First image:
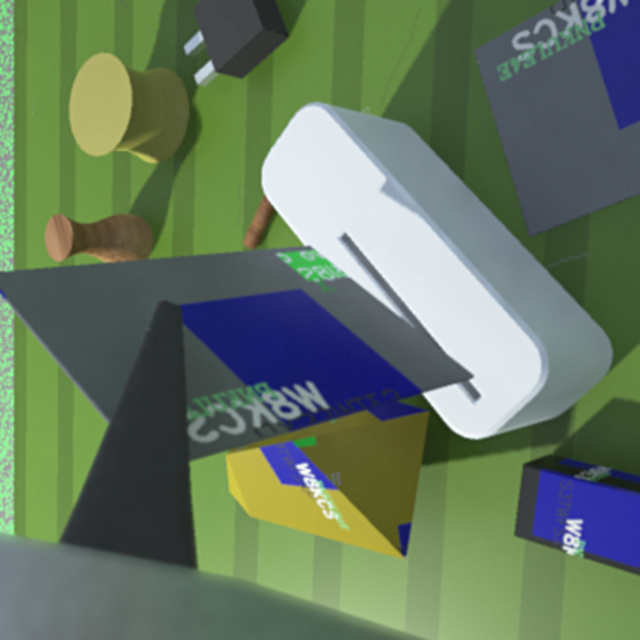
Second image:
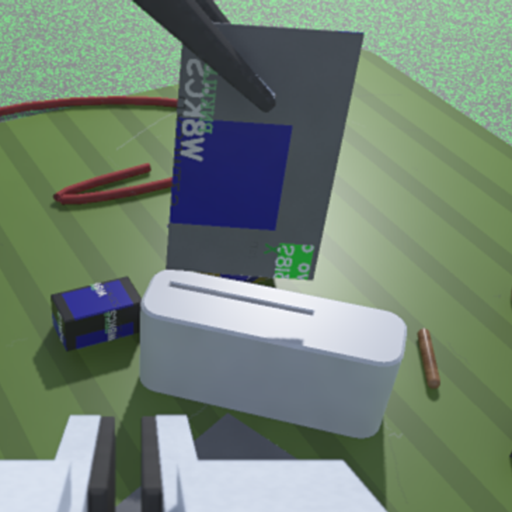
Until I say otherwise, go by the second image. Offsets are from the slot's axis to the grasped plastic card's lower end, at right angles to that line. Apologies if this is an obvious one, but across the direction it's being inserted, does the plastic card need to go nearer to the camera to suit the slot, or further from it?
further

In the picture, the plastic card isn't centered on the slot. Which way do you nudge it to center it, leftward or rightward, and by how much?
Rightward, 2 mm

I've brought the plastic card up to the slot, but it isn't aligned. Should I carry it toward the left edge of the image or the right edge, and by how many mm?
The right edge, 2 mm

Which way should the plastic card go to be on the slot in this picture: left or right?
right

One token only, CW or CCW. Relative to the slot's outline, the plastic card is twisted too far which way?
CCW

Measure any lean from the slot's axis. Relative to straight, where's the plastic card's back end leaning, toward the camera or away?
It's leaning away from the camera.
